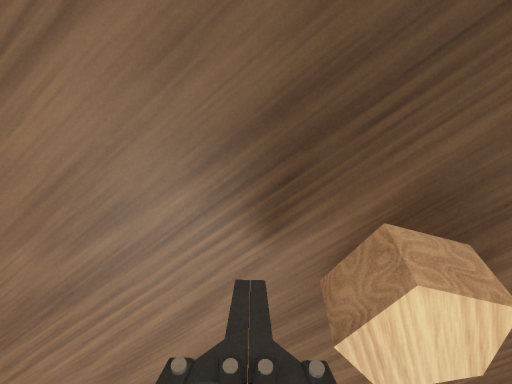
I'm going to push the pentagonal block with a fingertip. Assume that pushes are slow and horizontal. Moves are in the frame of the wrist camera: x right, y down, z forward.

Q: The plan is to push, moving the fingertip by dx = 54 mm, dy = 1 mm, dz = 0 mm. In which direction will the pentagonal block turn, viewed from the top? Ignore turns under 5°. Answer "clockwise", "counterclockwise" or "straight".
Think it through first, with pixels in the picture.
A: The push goes from (250, 290) to (383, 292).
In the picture, it goes mostly right.
The center of mass is at (408, 309). Projected to the push's height, it's at (413, 319).
The push's line passes above the center of mass.
Pushing right, above the center of mass, turns it clockwise.
Answer: clockwise

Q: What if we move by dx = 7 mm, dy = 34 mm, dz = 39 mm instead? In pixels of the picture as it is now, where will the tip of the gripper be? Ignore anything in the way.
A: (264, 332)

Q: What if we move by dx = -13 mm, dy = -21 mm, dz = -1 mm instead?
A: (217, 239)
